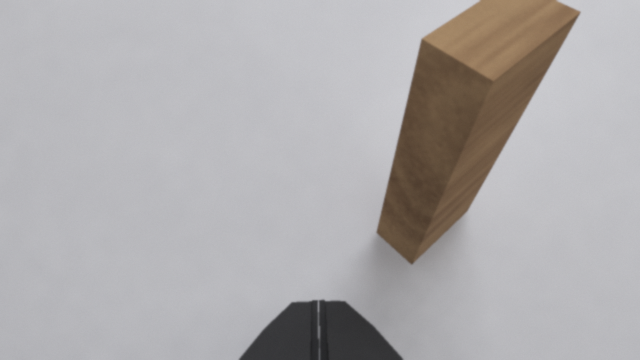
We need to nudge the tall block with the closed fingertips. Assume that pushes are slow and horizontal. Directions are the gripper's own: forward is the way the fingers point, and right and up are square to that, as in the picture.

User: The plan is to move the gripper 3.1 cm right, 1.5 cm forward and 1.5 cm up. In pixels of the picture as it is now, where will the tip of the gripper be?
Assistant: [417, 238]

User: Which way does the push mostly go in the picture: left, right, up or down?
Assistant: right

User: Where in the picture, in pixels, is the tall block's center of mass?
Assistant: [451, 151]

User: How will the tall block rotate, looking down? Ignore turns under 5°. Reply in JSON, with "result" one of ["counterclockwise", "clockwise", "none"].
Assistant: {"result": "counterclockwise"}

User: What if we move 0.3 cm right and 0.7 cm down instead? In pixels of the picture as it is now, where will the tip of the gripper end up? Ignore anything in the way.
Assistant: [328, 331]
